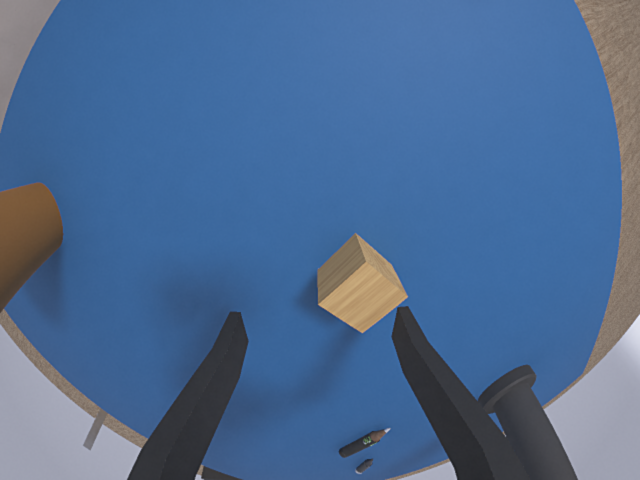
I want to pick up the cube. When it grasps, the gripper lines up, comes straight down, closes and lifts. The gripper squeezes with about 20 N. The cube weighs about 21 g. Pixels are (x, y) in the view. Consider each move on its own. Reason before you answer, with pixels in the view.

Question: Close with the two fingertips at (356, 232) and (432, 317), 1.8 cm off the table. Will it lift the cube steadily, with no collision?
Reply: Way in: clear.
The fingers overlap it by 1.5 cm from their tips.
Width at the pads: 3.3 cm
Once gripped, the pads press on it about 5° from head-on.
Weight: about 21 g
Center of mass: (359, 282), 1.4 cm horizontally from the middle of where it's gripped
The pads can hold that.
Answer: Yes

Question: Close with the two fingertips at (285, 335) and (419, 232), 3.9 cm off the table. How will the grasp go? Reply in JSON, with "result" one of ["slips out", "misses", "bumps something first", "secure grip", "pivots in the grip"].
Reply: Way in: clear.
Between the pads: nothing. They close 0.6 cm short of it.
Answer: {"result": "misses"}
